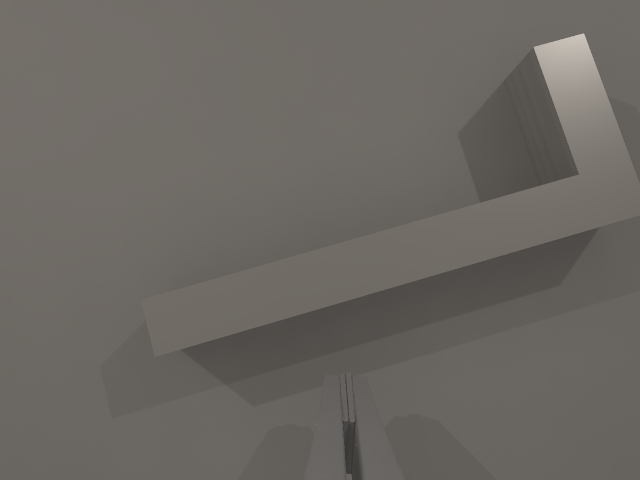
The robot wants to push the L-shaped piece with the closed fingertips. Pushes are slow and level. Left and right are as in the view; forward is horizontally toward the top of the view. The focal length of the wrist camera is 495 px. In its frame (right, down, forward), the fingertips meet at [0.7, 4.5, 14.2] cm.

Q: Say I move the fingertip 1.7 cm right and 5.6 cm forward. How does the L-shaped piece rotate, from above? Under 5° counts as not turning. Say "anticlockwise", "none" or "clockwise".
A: clockwise

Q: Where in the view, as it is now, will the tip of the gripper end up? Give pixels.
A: [398, 204]

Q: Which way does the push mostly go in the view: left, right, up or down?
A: up
